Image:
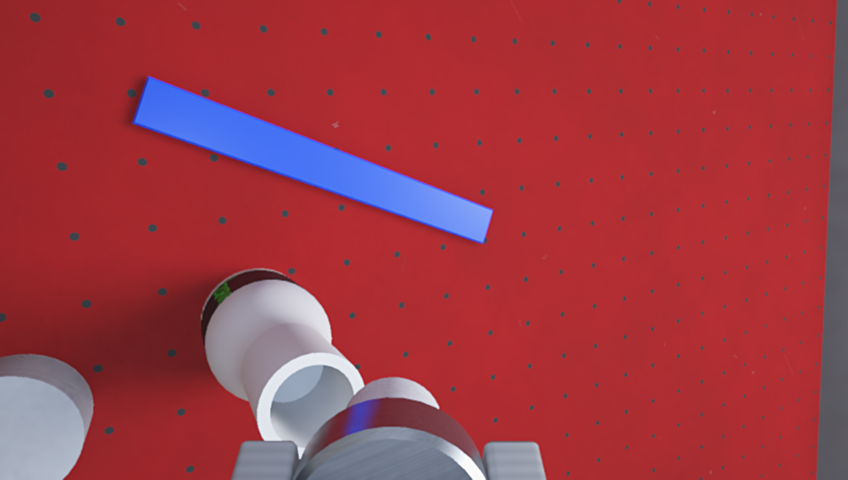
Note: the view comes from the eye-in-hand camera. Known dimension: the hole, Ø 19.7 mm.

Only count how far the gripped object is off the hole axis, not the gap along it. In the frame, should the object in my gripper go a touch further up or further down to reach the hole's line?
down
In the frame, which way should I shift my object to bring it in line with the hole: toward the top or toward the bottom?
bottom
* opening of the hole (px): (313, 406)
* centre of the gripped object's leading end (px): (392, 425)
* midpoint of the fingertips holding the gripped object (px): (391, 454)
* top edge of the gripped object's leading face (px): (392, 377)
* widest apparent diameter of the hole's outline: 91 px
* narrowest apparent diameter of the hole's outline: 76 px
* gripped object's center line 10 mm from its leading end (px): (391, 455)
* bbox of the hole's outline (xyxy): [270, 364, 354, 447]
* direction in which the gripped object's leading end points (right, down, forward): [-0.05, -0.10, 0.99]
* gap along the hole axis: 33 mm
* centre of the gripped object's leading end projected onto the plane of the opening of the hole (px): (337, 366)
